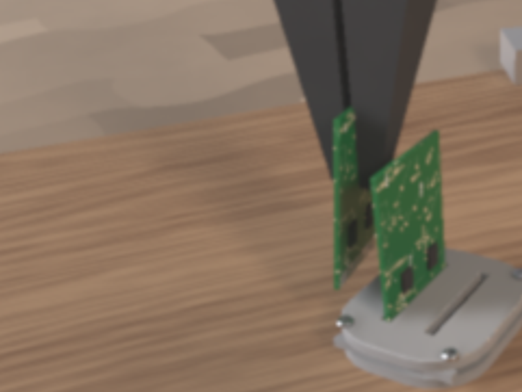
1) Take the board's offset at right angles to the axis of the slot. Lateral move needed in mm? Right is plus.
28.4 mm

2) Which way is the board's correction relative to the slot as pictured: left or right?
Right

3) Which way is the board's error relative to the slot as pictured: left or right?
Left

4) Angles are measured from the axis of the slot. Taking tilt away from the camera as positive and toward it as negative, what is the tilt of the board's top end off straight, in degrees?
+6°

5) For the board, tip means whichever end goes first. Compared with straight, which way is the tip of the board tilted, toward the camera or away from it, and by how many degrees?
Toward the camera, 6°

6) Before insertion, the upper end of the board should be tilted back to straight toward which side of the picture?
Left

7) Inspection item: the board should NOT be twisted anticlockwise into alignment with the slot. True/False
True

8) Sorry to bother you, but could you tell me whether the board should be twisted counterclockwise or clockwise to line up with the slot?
Clockwise

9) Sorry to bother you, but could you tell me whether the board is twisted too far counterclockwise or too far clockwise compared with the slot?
Counterclockwise

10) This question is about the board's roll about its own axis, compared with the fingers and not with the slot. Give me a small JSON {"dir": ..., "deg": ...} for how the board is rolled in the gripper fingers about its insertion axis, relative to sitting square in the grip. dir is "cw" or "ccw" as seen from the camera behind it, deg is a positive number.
{"dir": "ccw", "deg": 5}

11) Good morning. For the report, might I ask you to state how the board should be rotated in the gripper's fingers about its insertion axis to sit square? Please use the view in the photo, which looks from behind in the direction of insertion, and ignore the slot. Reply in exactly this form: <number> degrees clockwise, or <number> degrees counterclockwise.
5 degrees clockwise

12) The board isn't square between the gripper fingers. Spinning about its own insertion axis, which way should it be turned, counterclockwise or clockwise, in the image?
clockwise

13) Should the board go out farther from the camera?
No

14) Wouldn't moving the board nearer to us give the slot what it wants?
Yes
